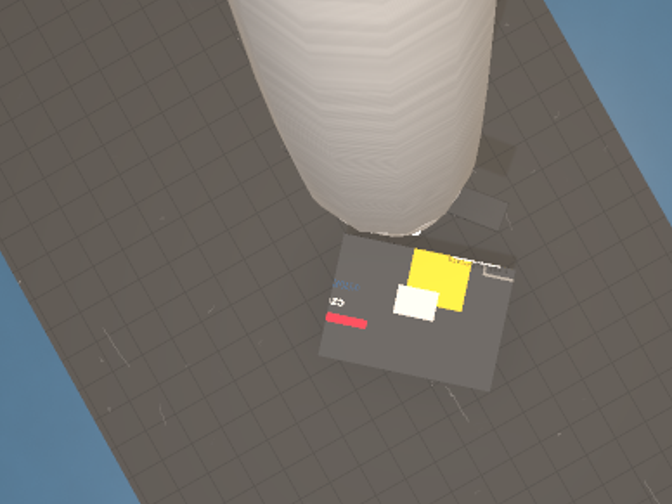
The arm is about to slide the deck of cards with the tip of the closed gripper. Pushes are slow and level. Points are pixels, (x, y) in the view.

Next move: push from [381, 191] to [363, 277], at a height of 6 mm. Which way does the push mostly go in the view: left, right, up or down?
down

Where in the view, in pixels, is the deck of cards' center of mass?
[416, 311]

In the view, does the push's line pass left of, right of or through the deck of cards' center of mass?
Left of it

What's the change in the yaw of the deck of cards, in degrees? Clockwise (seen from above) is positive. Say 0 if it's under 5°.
-22
